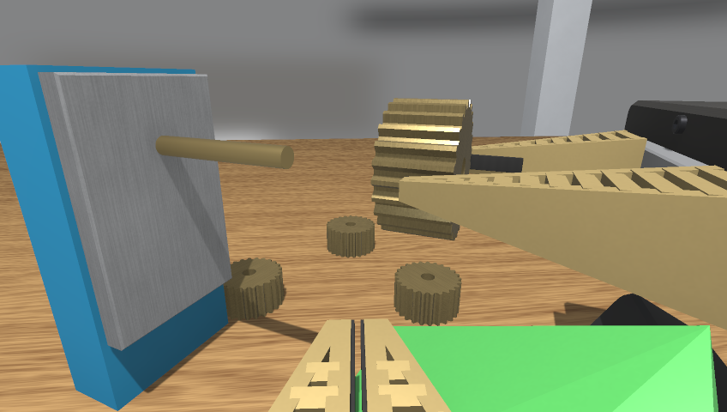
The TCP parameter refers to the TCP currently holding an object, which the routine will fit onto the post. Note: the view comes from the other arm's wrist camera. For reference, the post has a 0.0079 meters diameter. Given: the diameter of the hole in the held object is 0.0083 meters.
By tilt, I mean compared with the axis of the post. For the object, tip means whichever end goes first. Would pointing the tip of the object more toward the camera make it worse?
Yes
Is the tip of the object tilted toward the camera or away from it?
toward
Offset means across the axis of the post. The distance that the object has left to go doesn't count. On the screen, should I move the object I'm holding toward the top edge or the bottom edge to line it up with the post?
bottom
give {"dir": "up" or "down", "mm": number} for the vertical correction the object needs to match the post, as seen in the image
{"dir": "down", "mm": 1}
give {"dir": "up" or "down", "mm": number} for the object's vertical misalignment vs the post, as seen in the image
{"dir": "up", "mm": 1}
